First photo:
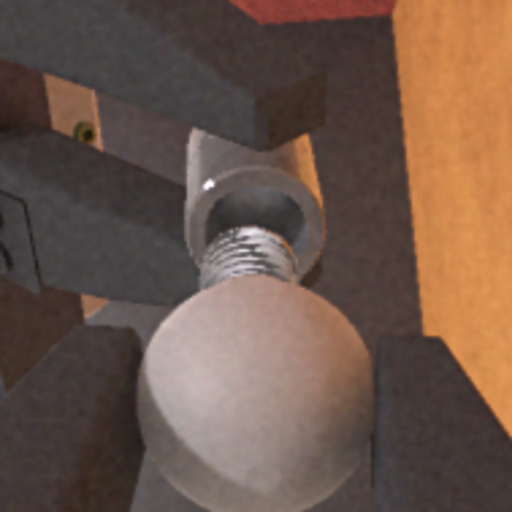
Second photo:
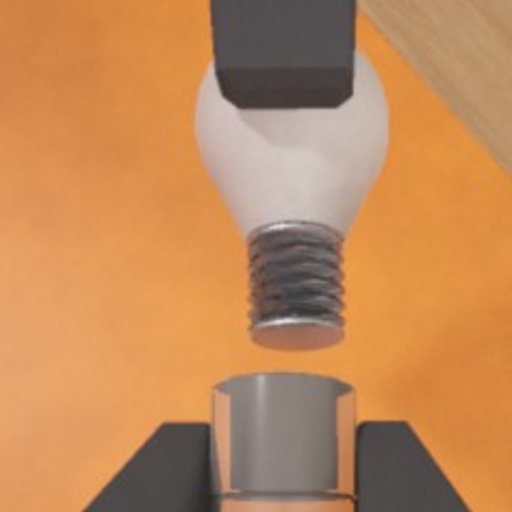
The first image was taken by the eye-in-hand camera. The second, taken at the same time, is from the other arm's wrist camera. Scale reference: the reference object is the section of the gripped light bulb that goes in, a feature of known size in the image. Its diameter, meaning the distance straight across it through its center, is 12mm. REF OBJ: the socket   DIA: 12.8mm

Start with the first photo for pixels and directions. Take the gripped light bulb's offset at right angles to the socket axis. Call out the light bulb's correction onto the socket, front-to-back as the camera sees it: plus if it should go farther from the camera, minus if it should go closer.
-2 mm

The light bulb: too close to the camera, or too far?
Too far

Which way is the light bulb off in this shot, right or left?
It's off to the left.

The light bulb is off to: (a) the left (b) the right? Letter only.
a

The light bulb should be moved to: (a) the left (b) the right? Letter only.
b
